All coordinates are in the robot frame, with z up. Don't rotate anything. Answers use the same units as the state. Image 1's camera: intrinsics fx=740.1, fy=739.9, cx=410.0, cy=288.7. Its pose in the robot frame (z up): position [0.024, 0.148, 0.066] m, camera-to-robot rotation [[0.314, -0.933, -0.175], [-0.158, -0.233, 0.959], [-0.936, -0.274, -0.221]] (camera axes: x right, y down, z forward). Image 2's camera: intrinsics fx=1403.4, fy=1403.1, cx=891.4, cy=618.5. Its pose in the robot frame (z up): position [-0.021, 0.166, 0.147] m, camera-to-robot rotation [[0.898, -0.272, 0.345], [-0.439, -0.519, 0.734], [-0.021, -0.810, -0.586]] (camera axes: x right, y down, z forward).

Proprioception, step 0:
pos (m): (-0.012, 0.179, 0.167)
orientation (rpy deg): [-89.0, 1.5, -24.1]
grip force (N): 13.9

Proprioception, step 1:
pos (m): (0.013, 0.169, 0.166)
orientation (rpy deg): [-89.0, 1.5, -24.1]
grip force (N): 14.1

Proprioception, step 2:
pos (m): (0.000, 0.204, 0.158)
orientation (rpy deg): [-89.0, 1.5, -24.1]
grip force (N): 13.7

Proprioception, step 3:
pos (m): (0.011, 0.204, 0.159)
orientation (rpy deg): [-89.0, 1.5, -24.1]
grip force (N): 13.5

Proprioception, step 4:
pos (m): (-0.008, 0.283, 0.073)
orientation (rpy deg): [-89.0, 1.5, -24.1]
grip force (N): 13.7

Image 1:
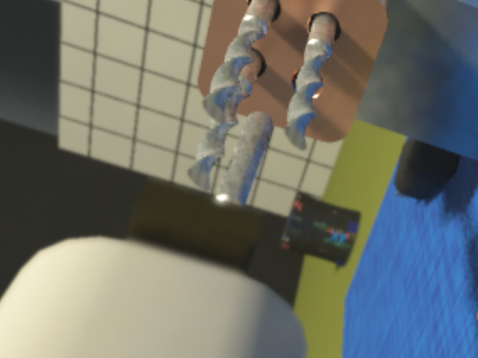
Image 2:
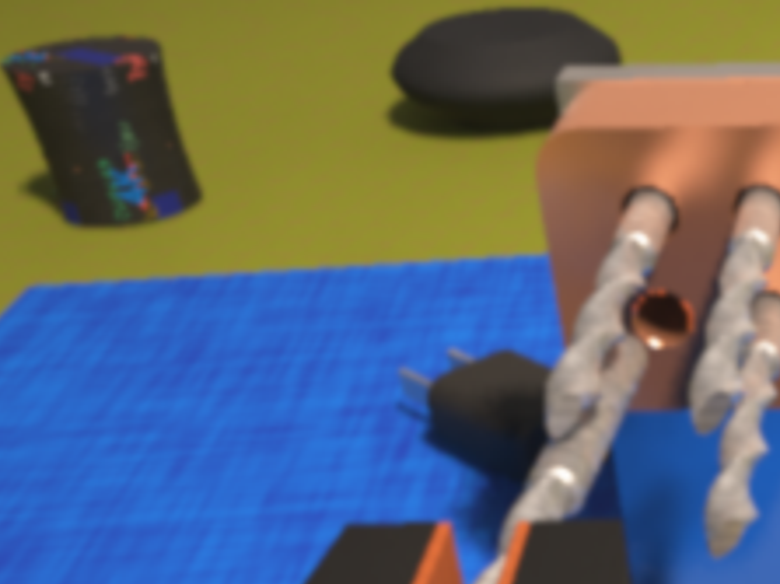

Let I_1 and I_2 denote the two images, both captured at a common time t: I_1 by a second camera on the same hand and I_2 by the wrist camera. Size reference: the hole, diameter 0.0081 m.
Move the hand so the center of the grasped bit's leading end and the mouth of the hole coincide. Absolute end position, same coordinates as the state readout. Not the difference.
(0.005, 0.309, 0.065)

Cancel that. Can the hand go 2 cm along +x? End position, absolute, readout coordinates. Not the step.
(0.012, 0.283, 0.073)

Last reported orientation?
[-89.0, 1.5, -24.1]

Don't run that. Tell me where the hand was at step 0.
(-0.012, 0.179, 0.167)
